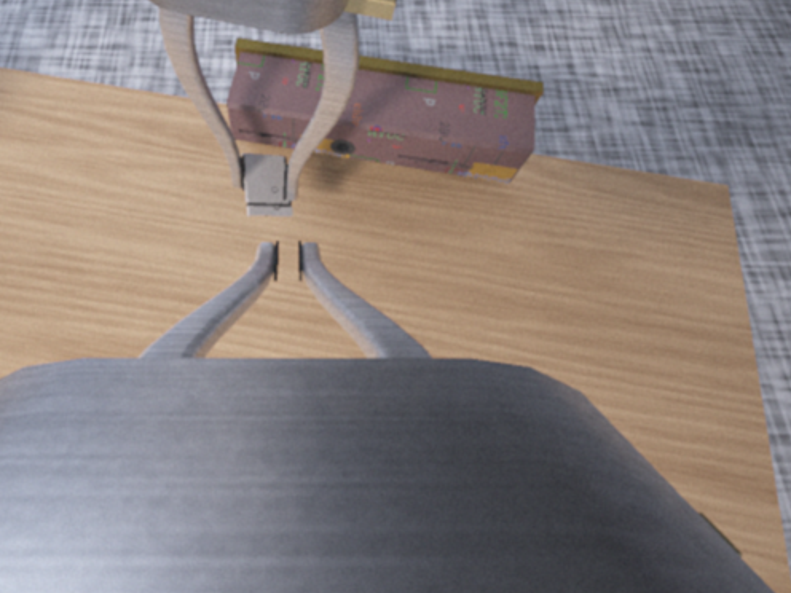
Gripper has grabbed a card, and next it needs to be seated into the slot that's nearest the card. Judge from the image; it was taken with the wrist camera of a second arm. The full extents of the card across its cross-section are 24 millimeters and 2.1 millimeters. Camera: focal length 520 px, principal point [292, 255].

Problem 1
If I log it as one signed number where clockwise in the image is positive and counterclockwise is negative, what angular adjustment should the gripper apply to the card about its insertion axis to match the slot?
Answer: -27°
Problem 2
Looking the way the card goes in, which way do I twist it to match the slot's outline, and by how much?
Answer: Counterclockwise, 27°
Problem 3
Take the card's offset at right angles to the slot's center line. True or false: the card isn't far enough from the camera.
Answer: False
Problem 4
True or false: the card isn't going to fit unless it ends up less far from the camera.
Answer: True
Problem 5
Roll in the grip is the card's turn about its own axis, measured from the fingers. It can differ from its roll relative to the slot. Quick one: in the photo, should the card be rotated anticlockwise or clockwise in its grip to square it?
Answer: It should be rotated anticlockwise in its grip.
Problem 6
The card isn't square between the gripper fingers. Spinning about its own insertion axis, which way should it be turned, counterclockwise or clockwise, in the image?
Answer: counterclockwise
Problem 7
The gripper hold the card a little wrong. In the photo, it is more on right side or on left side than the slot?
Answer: Right side
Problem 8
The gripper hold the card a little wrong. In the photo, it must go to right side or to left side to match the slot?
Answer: Left side
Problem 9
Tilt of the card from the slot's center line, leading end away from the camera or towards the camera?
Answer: Towards
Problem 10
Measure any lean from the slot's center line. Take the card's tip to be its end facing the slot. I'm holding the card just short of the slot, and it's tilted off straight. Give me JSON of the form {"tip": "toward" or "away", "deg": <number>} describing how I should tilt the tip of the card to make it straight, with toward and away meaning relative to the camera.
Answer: {"tip": "away", "deg": 10}
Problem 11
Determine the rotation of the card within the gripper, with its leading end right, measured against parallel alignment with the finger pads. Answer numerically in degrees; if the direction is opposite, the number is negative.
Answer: -20
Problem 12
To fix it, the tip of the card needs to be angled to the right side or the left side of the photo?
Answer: It needs to be angled to the right side.
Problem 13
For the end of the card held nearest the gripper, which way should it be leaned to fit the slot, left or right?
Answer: left
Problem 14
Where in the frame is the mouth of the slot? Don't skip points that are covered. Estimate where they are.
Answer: [263, 135]
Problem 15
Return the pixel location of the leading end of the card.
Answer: [264, 155]
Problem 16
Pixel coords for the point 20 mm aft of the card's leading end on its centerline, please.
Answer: [268, 192]
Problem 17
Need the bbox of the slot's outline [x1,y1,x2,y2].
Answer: [239, 129, 288, 140]
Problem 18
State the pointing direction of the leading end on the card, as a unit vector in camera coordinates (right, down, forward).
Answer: [-0.11, -0.98, 0.18]
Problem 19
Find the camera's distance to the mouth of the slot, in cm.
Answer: 26.8 cm
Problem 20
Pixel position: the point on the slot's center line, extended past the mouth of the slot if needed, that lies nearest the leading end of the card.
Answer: [260, 146]
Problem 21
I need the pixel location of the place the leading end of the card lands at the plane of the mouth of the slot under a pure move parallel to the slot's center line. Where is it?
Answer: [267, 143]
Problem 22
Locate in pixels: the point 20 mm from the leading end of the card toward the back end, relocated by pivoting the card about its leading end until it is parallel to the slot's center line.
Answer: [256, 188]
